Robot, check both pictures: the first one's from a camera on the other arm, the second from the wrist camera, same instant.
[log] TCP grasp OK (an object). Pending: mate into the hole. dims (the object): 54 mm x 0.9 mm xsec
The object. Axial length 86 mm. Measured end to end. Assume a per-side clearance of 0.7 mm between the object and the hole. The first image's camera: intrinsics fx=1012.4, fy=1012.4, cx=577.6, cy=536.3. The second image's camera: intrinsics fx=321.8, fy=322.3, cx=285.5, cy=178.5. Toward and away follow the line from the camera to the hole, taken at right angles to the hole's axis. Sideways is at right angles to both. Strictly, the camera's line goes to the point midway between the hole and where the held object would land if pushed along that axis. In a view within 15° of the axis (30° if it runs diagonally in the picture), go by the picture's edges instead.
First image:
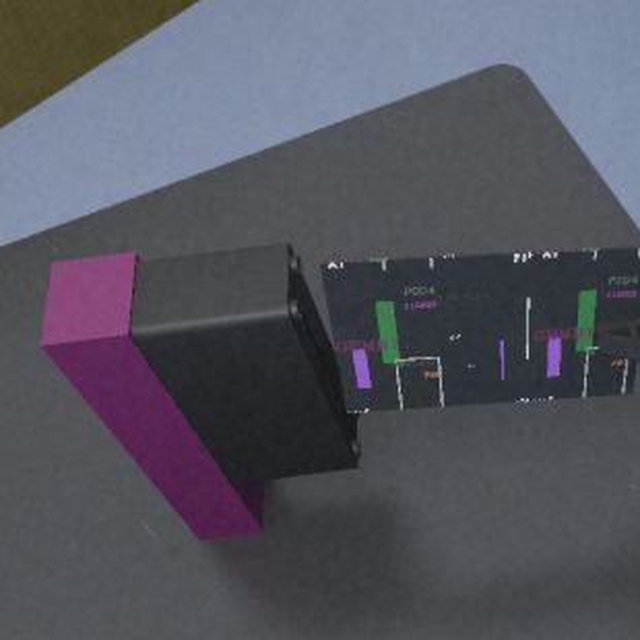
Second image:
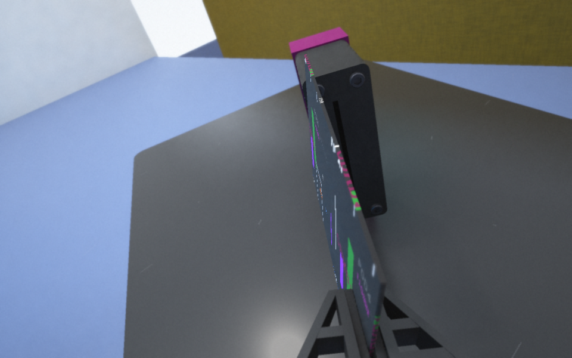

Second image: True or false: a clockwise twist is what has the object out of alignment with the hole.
True
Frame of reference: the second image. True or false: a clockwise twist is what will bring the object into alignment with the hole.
False
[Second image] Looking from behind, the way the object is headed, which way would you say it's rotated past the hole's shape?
Clockwise.
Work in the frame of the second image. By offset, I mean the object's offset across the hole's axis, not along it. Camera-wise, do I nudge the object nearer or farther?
farther
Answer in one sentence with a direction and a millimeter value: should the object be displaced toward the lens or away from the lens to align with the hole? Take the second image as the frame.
It should be displaced 26.6 mm away from the lens.
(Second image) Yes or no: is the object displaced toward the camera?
Yes
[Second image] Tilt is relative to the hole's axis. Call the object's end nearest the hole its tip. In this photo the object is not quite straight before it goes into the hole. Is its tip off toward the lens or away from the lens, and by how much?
Toward the lens, 7°
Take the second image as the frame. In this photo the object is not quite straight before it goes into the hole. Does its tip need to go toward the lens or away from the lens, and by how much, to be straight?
Away from the lens, 7°
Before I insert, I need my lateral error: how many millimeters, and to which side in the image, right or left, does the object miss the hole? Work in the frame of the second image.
9.8 mm, left
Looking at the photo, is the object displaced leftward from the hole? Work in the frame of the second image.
Yes
